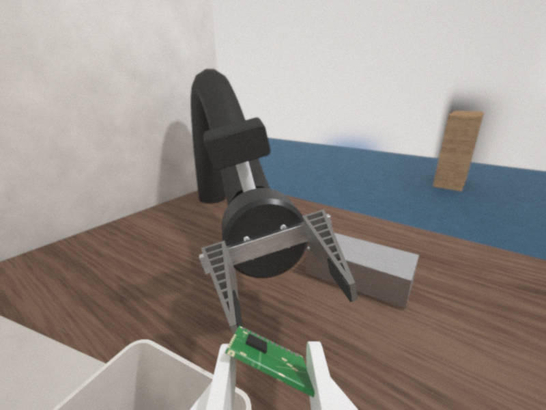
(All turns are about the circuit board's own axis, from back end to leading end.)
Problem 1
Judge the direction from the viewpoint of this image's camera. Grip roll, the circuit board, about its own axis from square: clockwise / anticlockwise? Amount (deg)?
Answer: clockwise, 26°

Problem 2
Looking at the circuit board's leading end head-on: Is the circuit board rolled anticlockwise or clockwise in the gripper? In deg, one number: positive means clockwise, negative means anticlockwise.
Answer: -26

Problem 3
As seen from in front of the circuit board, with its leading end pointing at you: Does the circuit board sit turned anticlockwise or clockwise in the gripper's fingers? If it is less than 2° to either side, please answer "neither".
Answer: anticlockwise
